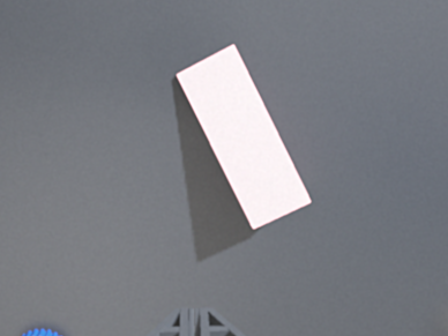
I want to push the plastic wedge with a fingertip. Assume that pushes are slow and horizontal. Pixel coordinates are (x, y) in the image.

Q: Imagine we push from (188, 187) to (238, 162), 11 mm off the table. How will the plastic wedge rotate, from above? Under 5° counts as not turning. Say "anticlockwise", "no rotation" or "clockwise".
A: no rotation
